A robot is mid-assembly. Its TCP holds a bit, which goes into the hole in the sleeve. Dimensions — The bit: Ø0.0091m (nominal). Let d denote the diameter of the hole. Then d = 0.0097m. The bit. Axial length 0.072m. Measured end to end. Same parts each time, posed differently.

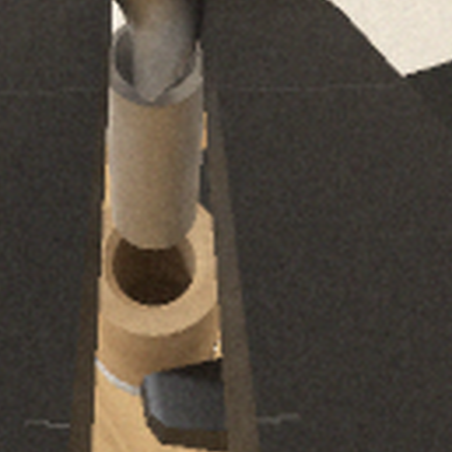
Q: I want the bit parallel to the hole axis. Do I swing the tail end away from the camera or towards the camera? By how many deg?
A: 0°

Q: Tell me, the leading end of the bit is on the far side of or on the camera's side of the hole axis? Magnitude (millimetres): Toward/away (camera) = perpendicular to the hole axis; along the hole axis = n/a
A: 0.0 mm

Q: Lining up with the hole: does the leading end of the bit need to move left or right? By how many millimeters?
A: 0.0 mm

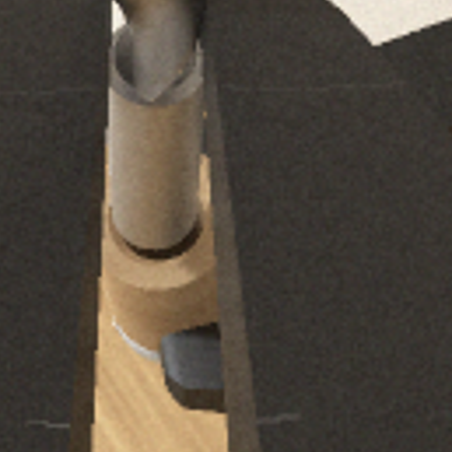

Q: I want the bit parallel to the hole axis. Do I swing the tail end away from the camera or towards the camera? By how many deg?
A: 3° away

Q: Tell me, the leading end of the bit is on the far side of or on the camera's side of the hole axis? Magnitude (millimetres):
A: 2.2 mm to the camera's side

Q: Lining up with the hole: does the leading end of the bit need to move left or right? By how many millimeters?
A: 0.6 mm right

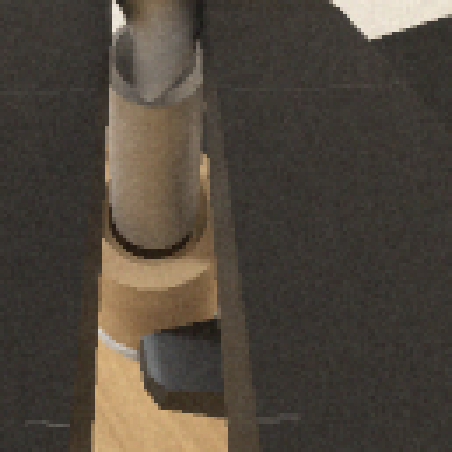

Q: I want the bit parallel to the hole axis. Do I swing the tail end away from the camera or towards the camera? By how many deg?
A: 0°

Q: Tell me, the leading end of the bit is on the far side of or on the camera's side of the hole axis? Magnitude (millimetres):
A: 0.1 mm to the camera's side

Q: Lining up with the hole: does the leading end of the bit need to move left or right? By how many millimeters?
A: 0.2 mm left

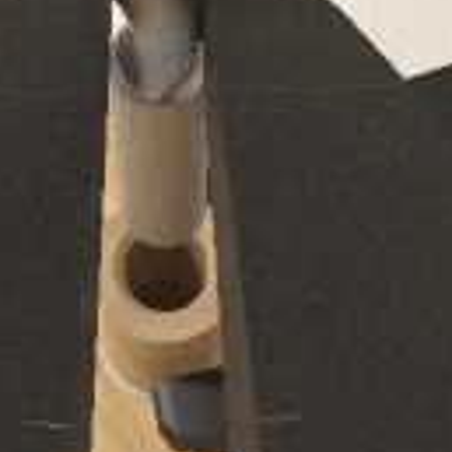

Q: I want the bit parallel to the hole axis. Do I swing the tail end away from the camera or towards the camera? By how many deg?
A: 0°

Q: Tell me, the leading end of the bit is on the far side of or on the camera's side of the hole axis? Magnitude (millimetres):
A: 1.8 mm to the far side

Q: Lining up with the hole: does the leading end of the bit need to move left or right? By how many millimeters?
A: 0.2 mm right

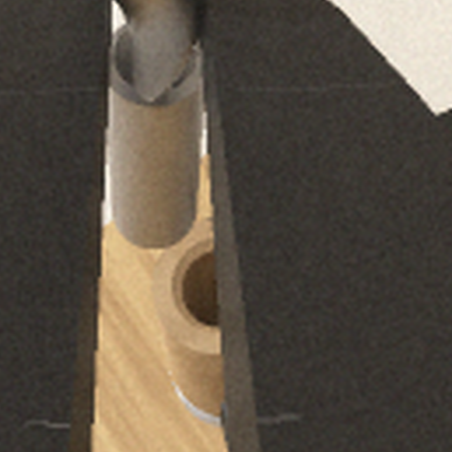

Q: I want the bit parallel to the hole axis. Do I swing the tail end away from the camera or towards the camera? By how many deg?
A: 6° away

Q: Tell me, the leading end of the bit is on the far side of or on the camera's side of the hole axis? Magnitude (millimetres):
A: 1.6 mm to the camera's side

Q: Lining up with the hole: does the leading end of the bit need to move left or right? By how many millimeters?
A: 5.7 mm right

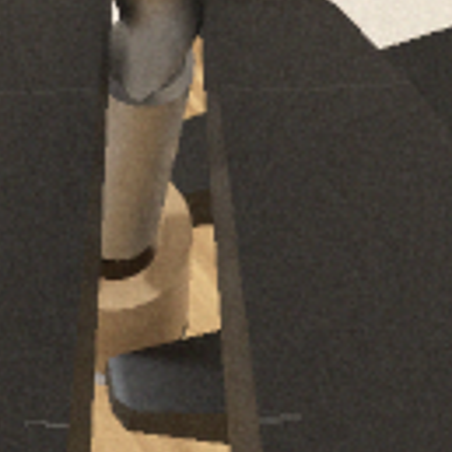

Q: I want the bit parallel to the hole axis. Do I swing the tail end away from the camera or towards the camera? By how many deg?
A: 1° away

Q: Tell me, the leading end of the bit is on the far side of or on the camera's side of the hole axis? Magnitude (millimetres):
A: 1.5 mm to the camera's side

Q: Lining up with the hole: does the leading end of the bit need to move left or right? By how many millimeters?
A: 0.0 mm

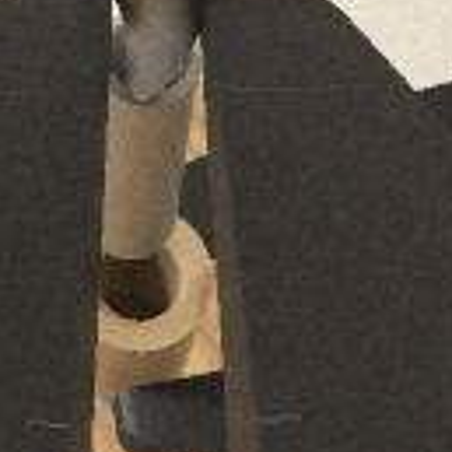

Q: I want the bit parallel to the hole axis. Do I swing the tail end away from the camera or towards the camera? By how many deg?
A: 1° towards

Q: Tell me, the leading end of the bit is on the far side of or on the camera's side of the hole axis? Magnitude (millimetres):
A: 0.5 mm to the camera's side

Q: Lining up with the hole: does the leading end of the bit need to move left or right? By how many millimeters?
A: 2.2 mm right
